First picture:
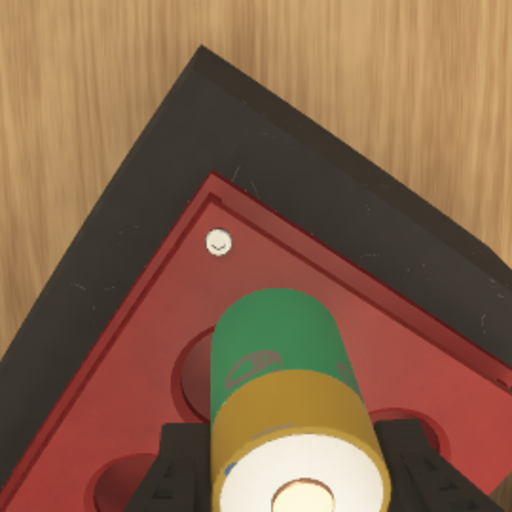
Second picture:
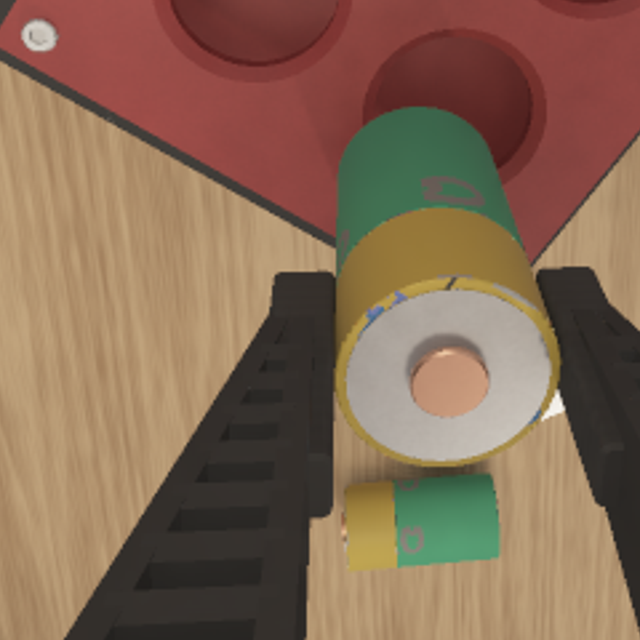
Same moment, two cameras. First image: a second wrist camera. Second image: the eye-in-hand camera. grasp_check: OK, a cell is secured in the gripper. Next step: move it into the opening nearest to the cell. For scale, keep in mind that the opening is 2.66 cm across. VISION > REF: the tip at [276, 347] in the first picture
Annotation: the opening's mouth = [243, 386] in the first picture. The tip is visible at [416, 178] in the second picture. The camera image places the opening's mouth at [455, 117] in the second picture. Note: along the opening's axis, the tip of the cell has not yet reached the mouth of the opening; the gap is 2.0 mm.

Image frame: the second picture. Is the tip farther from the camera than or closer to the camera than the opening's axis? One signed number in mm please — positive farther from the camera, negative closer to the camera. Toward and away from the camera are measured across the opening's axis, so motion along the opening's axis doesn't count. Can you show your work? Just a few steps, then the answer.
The second picture: tip at [416, 178], opening at [455, 117]
The first picture: tip at [276, 347], opening at [243, 386]
Let g be the gap along the axis, d the offset away from the second picture's camera, and s the offset to the right in the second picture
s ≈ -8.5 mm
In the second picture it looks 7.9 mm out along the axis: 0.41 g + 0.91 d + 0.06 s = 7.9
In the first picture it looks -7.4 mm out along the axis: 0.49 g - 0.86 d + 0.14 s = -7.4
Solving: g = 2.0 mm, d = 8.3 mm
Final answer: 8.3
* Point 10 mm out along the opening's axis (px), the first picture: [245, 411]
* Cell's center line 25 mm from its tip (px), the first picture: [287, 412]
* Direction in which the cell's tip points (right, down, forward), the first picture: [-0.08, -0.32, 0.94]
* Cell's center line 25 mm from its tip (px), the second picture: [429, 260]
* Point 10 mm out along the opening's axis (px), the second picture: [462, 142]
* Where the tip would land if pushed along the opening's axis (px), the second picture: [415, 173]
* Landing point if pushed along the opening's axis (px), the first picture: [275, 342]

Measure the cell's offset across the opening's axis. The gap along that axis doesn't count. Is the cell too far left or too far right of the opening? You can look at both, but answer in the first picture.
right

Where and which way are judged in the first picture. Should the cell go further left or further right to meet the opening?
left
